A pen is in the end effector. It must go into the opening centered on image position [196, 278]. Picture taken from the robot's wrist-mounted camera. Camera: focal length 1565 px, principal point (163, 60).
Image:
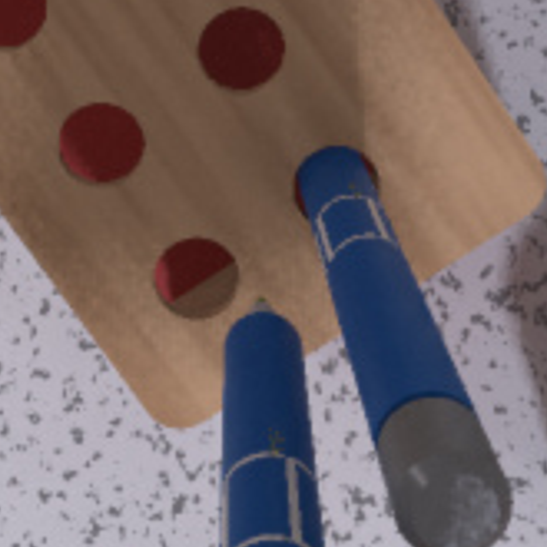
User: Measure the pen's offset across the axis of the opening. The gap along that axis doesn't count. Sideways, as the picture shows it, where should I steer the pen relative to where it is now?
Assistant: Further left
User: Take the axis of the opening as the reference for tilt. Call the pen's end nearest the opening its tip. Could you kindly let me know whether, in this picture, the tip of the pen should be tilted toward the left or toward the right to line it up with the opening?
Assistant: The tip should be tilted toward the left.
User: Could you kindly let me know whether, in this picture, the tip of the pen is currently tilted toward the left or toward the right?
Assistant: The tip is tilted toward the right.
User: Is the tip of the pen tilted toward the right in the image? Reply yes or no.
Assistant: yes
